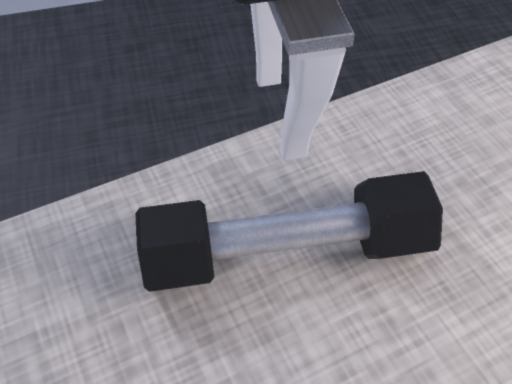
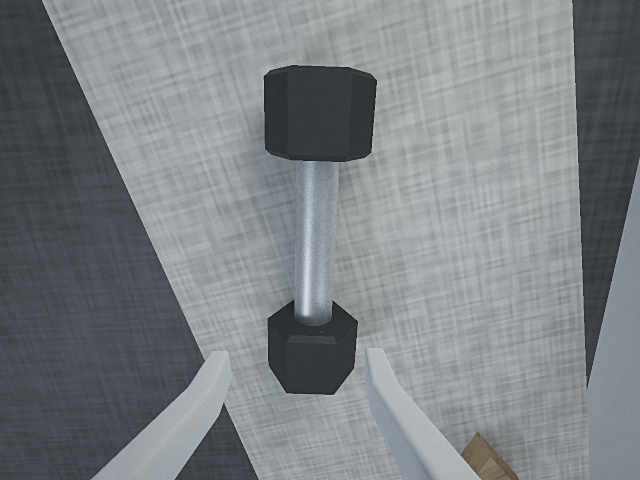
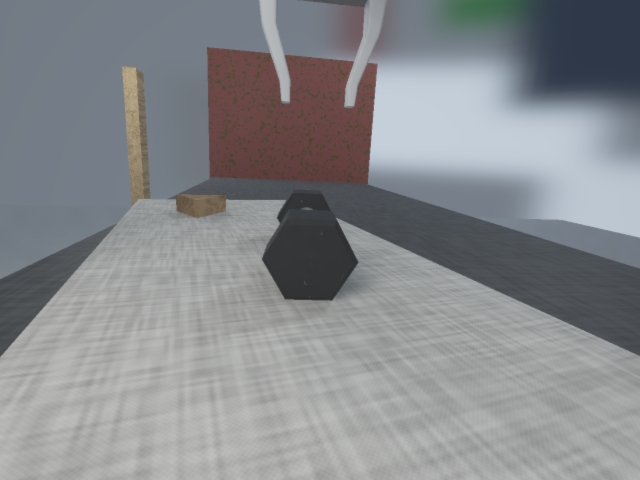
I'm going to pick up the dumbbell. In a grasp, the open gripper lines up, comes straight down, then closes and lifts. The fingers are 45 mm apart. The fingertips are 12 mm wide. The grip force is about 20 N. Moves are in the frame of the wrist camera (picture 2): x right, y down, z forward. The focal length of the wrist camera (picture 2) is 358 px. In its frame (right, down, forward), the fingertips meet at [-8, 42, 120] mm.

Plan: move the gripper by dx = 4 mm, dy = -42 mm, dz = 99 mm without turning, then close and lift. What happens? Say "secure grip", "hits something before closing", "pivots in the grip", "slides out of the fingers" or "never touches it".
secure grip
